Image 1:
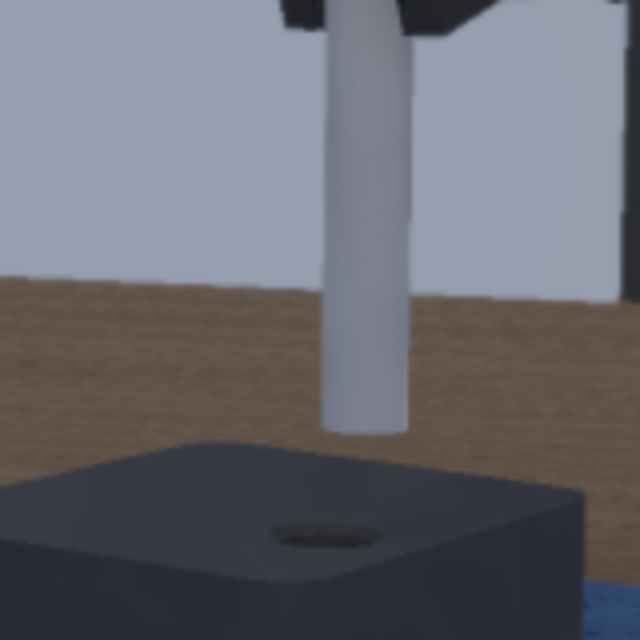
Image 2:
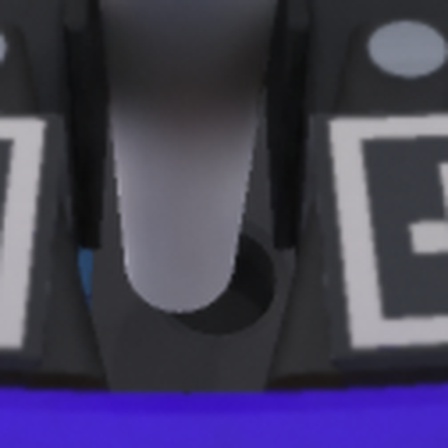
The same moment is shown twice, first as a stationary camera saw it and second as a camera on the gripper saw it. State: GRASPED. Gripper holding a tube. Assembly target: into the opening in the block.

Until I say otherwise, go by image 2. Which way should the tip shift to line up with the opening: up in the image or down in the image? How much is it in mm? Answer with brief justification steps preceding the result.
Tip at (179, 261), opening at (218, 278)
Gap along the axis ≈ 15.8 mm
Pushed straight in, it lands at (179, 293)
Its miss has a component of 14.9 px down in the image
Scale that way ≈ 7.46 px/mm
Offset = 14.9 / 7.46 = 2.0 mm
Final answer: Up, 2.0 mm
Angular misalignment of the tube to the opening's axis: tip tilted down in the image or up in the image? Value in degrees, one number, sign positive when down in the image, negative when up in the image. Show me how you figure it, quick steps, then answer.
Tip at (179, 261)
50 mm back along its center line: (184, 114)
If it were straight, that would be at (180, 112)
The difference has a component of 2.3 px down in the image
At about 10.84 px/mm, that's 2.3 / 10.84 = 0.2 mm
Its back end leans asin(0.2 / 50) = 0° that way
Final answer: 0
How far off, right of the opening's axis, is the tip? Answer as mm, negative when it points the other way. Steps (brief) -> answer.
Tip at (179, 261), opening at (218, 278)
Gap along the axis ≈ 15.8 mm
Pushed straight in, it lands at (179, 293)
Its miss has a component of 39.3 px left
Scale that way ≈ 8.11 px/mm
Offset = 39.3 / 8.11 = 4.8 mm
Final answer: -4.8
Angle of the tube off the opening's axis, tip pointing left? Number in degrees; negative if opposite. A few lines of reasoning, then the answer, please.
Tip at (179, 261)
50 mm back along its center line: (184, 114)
If it were straight, that would be at (180, 112)
The difference has a component of 3.8 px right
At about 11.99 px/mm, that's 3.8 / 11.99 = 0.3 mm
Its back end leans asin(0.3 / 50) = 0° that way
Final answer: 0
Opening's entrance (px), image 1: (325, 535)
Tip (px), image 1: (364, 427)
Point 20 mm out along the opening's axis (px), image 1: (328, 395)
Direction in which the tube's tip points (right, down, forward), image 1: [-0.01, 1.00, 0.08]
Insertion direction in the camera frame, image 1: [-0.02, 1.00, 0.08]
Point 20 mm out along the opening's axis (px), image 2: (223, 236)
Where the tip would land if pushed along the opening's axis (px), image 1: (362, 537)
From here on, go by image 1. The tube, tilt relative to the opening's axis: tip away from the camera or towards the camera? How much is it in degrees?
0 degrees
